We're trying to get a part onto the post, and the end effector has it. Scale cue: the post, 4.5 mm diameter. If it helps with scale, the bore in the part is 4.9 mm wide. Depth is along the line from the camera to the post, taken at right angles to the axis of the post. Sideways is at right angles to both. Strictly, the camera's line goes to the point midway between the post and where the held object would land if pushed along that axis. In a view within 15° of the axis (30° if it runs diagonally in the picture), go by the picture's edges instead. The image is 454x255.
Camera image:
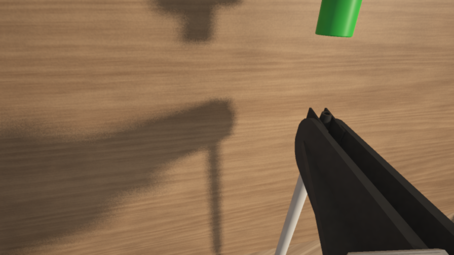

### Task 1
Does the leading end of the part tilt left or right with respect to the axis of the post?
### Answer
right
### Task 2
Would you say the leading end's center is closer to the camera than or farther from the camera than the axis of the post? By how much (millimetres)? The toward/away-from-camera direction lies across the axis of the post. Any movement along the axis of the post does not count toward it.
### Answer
closer, 2.6 mm
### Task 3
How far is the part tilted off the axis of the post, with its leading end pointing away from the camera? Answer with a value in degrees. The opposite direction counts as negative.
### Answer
-7
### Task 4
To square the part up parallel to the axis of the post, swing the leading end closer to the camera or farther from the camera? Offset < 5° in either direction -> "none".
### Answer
farther
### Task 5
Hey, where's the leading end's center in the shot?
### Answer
(333, 35)
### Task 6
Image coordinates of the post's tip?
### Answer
(326, 113)
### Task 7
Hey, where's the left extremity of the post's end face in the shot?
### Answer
(321, 112)
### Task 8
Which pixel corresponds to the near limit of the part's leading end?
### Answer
(332, 36)
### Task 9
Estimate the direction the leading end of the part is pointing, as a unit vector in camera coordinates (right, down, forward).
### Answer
[-0.06, 0.90, 0.43]
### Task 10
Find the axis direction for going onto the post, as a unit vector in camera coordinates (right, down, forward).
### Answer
[-0.06, 0.84, 0.54]
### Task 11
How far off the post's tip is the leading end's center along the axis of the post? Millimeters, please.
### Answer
26.1 mm
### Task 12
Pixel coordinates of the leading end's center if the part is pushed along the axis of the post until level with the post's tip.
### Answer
(310, 112)
